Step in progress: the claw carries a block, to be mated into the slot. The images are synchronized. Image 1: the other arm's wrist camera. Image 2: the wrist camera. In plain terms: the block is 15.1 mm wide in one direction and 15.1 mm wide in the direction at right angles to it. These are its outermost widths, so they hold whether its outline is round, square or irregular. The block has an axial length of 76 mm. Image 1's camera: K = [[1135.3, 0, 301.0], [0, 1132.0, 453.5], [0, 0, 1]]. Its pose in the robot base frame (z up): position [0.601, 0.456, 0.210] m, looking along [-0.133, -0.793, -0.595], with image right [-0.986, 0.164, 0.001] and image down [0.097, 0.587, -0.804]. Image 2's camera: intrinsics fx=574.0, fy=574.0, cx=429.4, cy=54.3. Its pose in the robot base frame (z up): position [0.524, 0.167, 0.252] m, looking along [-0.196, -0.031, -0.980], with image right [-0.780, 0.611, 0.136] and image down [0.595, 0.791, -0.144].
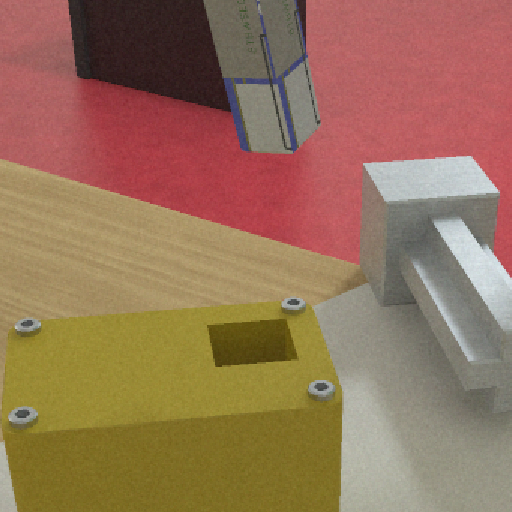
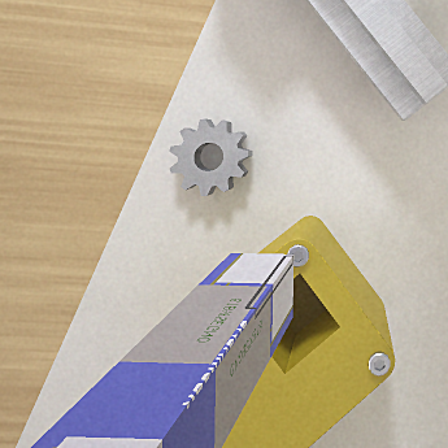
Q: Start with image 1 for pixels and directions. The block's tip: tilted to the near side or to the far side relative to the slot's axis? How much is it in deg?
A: far side, 3°
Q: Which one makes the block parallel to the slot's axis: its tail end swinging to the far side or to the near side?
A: far side
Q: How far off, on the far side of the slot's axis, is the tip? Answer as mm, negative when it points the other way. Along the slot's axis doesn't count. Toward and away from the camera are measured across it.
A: 21
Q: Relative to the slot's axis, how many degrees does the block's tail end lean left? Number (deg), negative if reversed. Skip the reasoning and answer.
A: 12
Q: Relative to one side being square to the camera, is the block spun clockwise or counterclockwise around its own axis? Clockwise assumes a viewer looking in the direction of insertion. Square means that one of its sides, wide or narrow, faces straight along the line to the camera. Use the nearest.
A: clockwise
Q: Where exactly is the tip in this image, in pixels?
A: (282, 140)
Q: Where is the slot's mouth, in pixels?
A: (251, 342)
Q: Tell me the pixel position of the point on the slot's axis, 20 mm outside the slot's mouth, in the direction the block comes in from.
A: (249, 273)
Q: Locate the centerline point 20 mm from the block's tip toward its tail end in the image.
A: (264, 63)
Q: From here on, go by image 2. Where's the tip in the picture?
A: (262, 283)
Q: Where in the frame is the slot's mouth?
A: (292, 323)
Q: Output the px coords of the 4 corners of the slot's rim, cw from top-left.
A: (243, 318), (299, 273), (340, 327), (284, 374)
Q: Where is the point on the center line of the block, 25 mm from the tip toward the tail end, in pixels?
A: (224, 334)
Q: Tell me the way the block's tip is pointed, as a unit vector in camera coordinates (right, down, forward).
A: [0.01, 0.00, 1.00]
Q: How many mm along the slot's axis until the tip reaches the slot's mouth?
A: 46 mm
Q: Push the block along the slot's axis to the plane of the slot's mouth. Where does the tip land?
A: (284, 248)
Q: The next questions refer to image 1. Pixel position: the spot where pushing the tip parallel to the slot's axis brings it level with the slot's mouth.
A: (283, 301)
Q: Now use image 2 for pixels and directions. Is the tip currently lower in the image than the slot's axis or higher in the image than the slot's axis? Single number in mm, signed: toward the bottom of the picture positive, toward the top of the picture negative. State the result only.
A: -23
